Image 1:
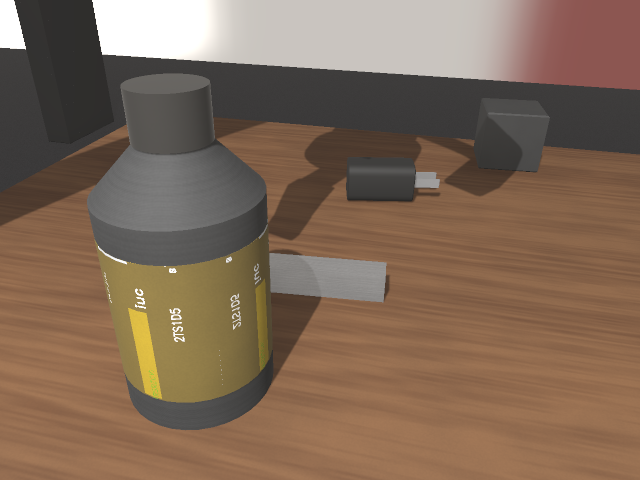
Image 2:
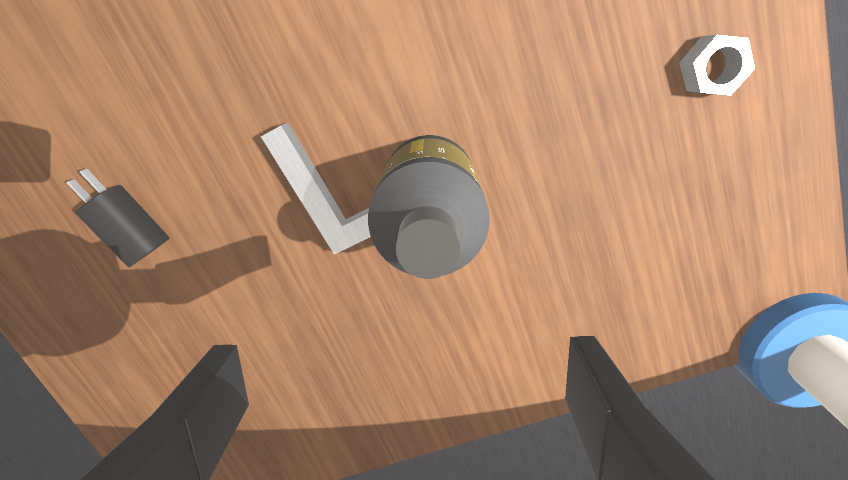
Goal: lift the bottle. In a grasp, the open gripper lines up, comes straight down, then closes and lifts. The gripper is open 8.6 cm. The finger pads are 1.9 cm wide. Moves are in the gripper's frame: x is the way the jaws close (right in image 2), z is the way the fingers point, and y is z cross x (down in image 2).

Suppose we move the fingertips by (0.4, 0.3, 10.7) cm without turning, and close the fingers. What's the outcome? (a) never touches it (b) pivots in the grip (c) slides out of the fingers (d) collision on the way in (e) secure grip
e

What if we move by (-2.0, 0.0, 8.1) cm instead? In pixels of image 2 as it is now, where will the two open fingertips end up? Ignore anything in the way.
(268, 258) and (468, 252)

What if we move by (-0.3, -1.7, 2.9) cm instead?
(259, 271) and (537, 263)

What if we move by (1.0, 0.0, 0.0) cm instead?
(280, 374) and (606, 367)

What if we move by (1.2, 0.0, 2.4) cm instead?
(309, 326) and (585, 319)
